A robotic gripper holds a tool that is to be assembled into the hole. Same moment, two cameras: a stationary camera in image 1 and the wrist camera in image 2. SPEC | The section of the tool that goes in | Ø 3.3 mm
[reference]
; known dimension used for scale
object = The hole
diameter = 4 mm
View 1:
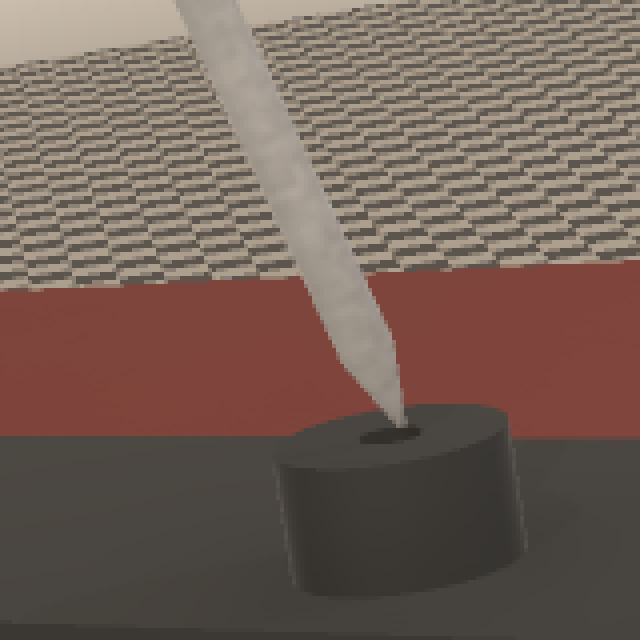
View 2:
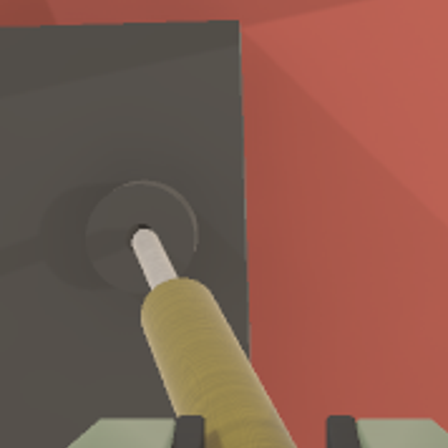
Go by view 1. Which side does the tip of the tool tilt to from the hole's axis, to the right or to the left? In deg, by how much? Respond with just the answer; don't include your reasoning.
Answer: Right, 15°

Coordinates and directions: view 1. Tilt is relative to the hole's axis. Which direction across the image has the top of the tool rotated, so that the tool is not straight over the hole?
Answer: Left

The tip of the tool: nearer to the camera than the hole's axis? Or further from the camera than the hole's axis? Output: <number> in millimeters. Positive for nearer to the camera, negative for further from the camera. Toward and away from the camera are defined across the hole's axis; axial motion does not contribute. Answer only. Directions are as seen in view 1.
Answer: 0.6

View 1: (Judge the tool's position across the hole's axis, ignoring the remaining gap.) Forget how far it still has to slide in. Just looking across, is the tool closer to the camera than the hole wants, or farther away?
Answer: closer

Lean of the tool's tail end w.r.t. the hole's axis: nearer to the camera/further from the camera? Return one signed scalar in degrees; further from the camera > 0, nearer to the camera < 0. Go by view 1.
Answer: -3

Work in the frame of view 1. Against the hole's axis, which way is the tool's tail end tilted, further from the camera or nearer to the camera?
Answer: Nearer
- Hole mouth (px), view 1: [389, 435]
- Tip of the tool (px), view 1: [402, 426]
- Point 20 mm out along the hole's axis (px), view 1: [339, 105]
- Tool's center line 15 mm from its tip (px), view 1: [297, 200]
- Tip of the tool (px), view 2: [140, 231]
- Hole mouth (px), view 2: [140, 238]
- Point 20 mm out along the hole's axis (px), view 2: [126, 255]
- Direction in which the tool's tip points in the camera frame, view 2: [-0.20, -0.27, 0.94]
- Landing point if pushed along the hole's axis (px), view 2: [140, 230]
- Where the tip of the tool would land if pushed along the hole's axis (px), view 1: [403, 436]

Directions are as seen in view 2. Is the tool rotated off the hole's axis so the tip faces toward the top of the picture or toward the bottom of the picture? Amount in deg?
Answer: Up, 11°
